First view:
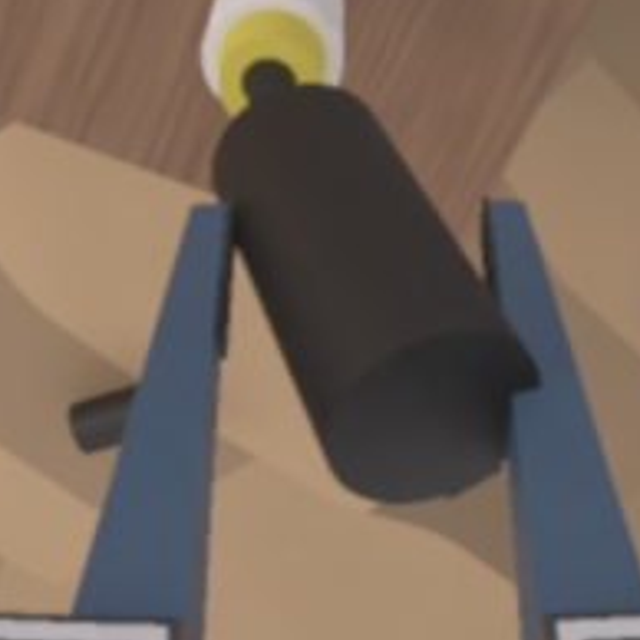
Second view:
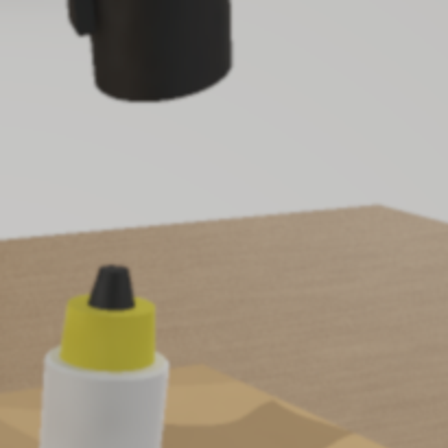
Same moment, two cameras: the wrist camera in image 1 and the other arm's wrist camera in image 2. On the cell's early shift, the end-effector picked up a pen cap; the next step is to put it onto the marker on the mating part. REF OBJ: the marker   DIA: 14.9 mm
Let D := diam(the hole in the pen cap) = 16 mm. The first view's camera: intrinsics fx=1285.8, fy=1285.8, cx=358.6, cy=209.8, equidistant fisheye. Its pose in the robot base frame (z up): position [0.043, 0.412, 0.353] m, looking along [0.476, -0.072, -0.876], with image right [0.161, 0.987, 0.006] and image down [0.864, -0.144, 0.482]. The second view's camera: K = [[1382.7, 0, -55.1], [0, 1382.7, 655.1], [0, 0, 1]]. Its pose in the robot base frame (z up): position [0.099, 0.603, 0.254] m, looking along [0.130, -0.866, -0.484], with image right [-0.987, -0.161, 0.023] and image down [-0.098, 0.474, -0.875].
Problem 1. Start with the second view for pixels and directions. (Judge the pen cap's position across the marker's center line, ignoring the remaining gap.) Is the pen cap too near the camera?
Yes

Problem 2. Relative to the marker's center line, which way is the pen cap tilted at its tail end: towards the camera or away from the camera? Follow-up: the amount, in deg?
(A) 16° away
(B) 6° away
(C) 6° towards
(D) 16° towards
D

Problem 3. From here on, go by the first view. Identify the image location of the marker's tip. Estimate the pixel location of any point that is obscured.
(266, 100)

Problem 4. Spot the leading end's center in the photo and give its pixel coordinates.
(297, 160)

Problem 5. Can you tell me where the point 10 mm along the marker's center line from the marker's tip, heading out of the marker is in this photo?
(261, 134)

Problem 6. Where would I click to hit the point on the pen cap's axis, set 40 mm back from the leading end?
(431, 414)

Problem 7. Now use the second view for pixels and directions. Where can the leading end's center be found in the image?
(162, 73)

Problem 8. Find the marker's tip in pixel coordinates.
(114, 268)

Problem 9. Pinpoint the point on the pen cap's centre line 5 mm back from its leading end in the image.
(160, 36)

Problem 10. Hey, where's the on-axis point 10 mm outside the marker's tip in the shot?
(119, 199)

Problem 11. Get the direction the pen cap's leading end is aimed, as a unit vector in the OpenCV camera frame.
[0.17, 0.71, 0.68]

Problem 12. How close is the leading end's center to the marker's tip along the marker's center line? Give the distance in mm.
28.0 mm

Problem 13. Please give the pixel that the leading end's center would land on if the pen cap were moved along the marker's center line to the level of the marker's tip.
(143, 279)

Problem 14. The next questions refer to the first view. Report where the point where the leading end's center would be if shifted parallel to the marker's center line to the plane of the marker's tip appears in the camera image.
(305, 59)
